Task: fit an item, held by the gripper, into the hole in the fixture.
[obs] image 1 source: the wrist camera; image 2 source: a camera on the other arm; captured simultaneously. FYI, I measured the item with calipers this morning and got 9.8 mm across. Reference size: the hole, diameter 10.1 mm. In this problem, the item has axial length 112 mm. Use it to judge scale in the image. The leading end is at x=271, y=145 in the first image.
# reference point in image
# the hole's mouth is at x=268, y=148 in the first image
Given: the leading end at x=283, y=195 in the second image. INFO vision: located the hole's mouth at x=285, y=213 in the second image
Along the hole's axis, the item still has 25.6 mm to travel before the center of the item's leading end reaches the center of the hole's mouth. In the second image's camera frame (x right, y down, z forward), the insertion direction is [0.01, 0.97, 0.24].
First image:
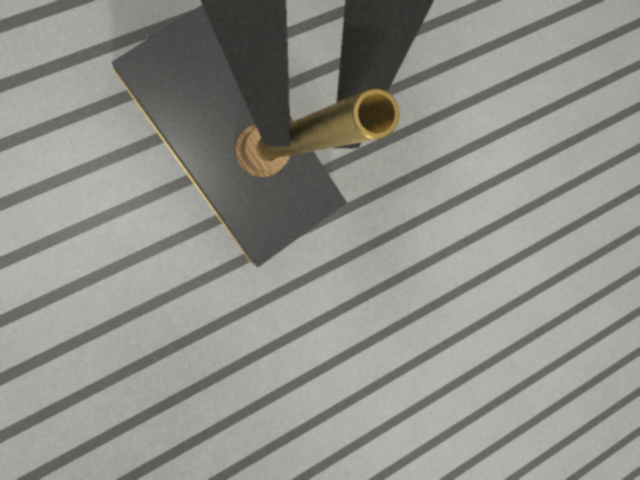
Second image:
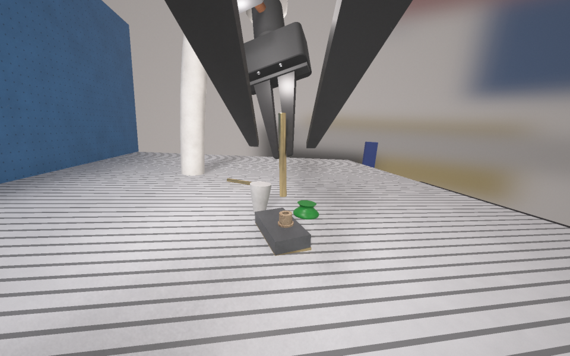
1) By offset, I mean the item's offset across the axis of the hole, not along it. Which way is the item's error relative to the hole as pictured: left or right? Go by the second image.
Left
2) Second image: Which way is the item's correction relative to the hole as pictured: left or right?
Right
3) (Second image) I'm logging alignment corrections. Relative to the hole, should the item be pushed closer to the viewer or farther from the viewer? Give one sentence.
It should be pushed closer to the viewer.
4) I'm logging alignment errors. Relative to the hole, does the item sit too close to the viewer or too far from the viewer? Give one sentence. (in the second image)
It sits too far from the viewer.
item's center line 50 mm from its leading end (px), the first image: x=303, y=135
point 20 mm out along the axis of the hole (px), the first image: x=277, y=145
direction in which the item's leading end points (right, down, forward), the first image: [-0.25, -0.08, 0.96]
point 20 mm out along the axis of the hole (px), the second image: x=285, y=199
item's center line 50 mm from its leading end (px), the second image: x=282, y=160
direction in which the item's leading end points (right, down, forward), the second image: [0.01, 0.97, 0.24]
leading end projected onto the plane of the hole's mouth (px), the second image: x=283, y=212
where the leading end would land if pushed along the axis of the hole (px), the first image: x=260, y=148
